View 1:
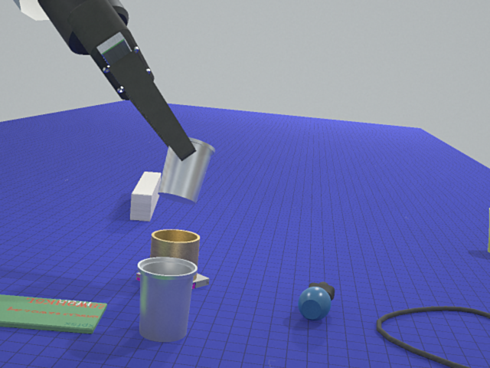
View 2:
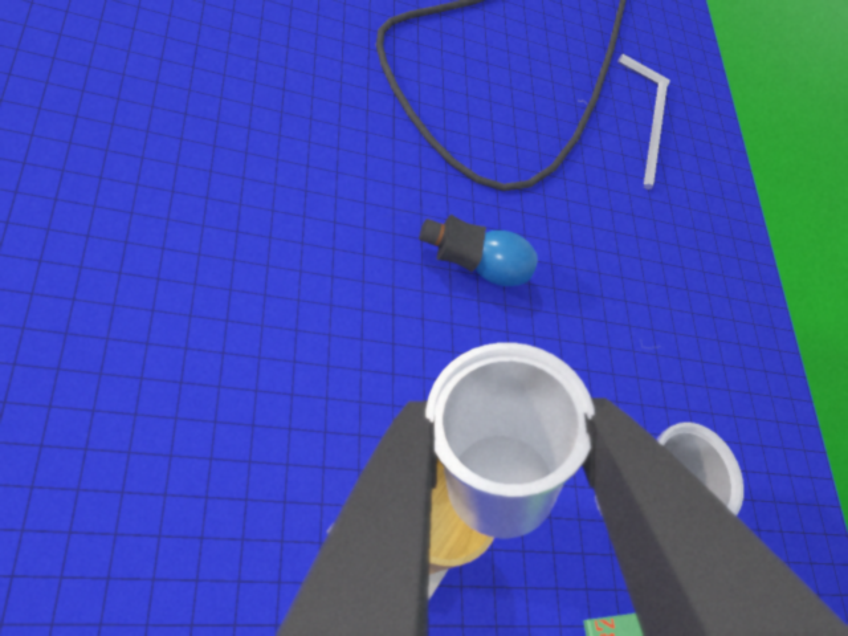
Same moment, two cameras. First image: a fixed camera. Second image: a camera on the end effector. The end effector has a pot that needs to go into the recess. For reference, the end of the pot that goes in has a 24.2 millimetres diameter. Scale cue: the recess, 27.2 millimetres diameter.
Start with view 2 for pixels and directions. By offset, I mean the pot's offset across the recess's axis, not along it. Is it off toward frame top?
No

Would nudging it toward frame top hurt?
No

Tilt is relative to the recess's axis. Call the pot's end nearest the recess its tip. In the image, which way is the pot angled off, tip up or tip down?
Tip down

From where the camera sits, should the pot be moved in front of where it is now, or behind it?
in front

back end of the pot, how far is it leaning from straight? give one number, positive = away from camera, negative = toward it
-18°

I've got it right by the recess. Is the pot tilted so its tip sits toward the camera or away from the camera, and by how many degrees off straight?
Tip away from the camera, 18°

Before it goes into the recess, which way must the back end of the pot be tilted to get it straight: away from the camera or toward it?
The back end must be tilted 18° away from the camera.
